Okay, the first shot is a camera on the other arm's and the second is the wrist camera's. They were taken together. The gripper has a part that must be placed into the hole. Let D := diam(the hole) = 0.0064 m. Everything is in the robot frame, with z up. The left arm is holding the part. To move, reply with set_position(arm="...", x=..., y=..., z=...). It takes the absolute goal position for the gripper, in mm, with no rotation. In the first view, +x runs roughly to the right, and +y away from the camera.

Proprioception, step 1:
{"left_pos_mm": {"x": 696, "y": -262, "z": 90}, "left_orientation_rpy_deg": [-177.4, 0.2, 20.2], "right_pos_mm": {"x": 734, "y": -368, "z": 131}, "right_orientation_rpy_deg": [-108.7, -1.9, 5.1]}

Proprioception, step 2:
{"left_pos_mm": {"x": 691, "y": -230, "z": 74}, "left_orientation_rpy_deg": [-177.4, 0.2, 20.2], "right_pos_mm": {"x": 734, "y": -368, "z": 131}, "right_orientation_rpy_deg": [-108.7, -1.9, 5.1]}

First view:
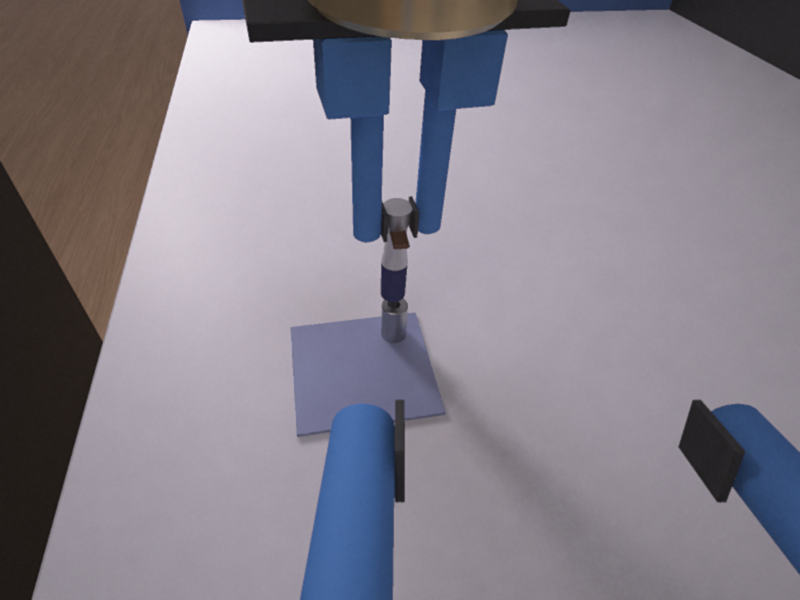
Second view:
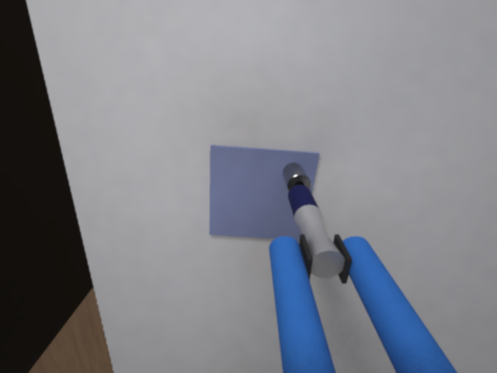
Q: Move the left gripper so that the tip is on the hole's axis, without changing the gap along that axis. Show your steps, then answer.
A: Now at {"x": 691, "y": -230, "z": 74}
Move by {"x": 1, "y": 2, "z": 0}
x: 691 + 1 = 692
y: -230 + 2 = -228
z: 74 + 0 = 74
Answer: set_position(arm="left", x=692, y=-228, z=74)
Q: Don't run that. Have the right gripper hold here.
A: set_position(arm="right", x=734, y=-368, z=131)
